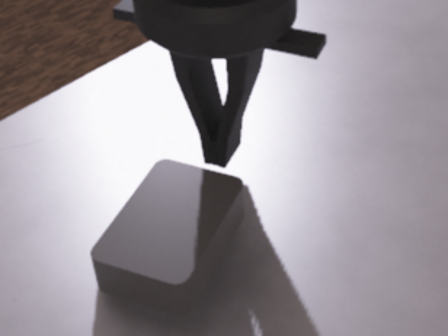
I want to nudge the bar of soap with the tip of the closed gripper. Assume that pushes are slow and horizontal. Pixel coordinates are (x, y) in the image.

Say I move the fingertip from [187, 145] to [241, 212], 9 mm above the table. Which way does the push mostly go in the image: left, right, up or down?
down

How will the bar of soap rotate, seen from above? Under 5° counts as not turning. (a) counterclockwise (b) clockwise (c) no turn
b
